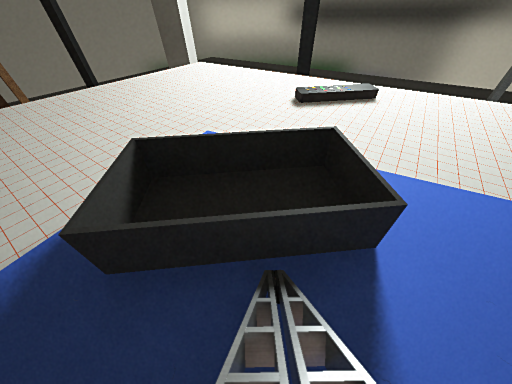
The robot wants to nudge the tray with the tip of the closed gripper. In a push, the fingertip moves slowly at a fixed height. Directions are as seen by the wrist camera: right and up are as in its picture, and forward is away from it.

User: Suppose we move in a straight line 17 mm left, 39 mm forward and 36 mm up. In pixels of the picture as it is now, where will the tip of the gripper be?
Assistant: [248, 214]

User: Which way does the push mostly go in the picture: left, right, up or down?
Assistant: up

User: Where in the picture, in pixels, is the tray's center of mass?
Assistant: [241, 193]

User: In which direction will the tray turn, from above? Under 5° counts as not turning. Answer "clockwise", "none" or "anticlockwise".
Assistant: none

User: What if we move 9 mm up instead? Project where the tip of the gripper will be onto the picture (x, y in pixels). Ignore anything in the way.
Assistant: [274, 263]

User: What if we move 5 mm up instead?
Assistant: [274, 270]

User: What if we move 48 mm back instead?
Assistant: [285, 334]

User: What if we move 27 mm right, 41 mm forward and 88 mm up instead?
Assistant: [302, 151]
